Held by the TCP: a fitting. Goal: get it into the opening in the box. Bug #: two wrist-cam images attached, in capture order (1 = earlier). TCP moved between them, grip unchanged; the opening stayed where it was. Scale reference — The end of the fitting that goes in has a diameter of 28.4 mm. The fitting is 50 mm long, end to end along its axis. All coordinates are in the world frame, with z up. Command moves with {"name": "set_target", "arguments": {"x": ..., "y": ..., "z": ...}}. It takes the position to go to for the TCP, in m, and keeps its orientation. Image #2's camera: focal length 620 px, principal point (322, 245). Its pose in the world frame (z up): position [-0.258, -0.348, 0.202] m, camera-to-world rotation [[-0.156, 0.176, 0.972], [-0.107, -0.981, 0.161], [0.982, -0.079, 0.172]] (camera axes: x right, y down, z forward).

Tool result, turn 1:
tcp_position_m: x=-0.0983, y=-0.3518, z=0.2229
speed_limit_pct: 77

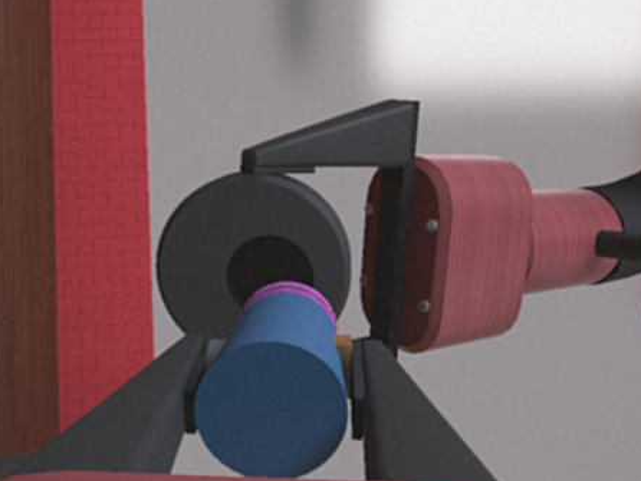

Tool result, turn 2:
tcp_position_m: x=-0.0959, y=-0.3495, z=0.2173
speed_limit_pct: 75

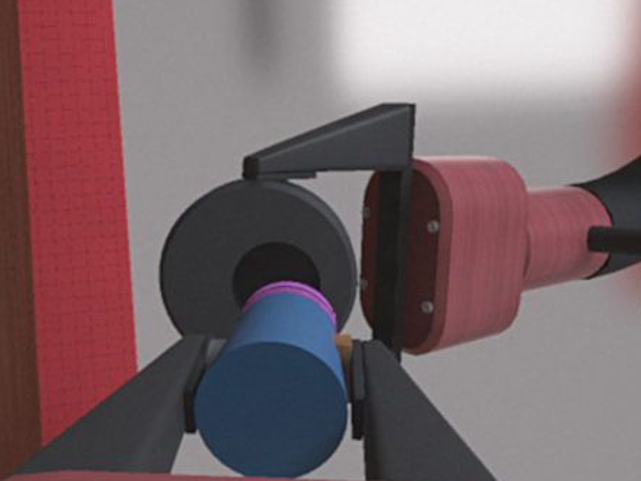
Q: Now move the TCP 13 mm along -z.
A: {"name": "set_target", "arguments": {"x": -0.0959, "y": -0.3495, "z": 0.2043}}
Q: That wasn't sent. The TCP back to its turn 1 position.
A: {"name": "set_target", "arguments": {"x": -0.0983, "y": -0.3518, "z": 0.2229}}
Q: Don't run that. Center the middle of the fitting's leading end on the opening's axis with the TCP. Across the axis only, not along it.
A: {"name": "set_target", "arguments": {"x": -0.0951, "y": -0.3484, "z": 0.2110}}
